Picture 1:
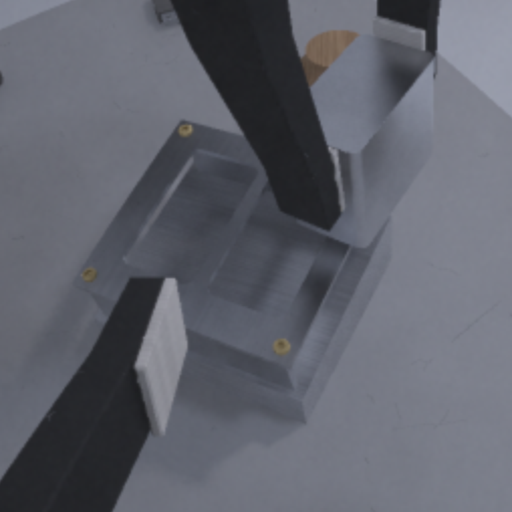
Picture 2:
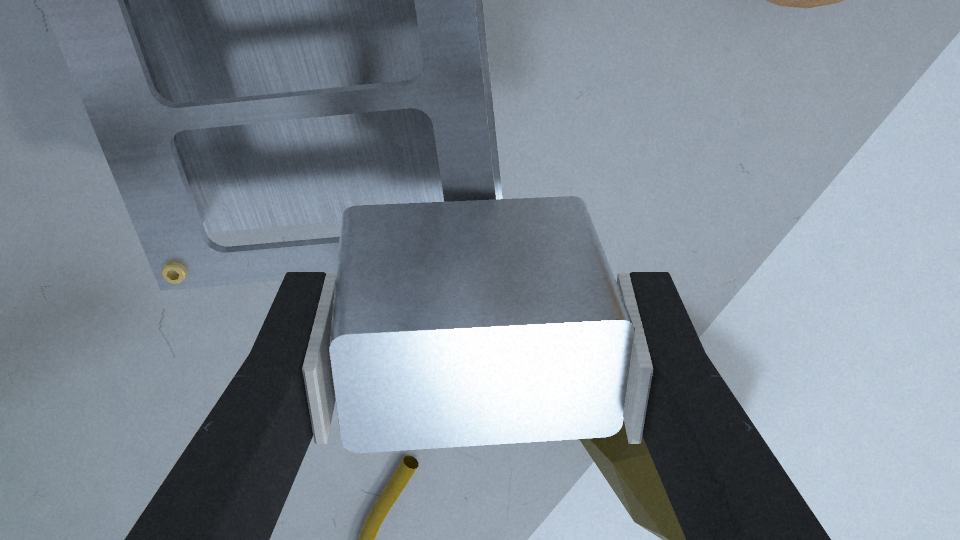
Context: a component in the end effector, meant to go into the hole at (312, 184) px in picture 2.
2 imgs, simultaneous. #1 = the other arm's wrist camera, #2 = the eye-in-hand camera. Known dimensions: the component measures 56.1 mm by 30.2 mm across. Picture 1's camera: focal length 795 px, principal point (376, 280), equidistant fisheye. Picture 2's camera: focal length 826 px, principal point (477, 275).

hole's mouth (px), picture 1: (278, 240)
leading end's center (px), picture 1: (366, 184)
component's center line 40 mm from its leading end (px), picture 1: (360, 103)
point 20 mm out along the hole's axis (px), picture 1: (269, 207)
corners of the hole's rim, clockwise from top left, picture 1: (274, 169), (350, 191), (283, 320), (202, 291)
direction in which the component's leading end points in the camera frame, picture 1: [0.04, 0.59, 0.81]
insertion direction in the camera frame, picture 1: [0.06, 0.51, 0.86]
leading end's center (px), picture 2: (465, 256)
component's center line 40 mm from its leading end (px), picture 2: (480, 366)
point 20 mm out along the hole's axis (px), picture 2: (297, 232)
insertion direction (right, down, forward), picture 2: [0.00, -0.59, 0.81]
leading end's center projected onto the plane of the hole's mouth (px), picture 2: (465, 249)
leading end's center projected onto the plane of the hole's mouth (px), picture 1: (366, 188)

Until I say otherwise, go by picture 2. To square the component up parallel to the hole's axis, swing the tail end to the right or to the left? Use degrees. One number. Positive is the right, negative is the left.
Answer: -5

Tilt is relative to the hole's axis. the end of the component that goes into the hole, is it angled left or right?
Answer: left

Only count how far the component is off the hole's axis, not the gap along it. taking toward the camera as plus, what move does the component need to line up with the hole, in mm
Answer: +10.8 mm

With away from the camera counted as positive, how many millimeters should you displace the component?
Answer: -10.8 mm

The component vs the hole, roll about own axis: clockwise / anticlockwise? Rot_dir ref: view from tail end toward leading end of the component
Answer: clockwise

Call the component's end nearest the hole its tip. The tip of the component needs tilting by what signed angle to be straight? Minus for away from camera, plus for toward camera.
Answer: +2°

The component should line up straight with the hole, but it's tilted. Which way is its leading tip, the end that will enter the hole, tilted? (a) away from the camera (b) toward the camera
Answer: a

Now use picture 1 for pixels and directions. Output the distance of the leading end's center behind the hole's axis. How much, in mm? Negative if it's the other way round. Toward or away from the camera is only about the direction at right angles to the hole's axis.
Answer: 15.6

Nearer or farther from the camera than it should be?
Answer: farther
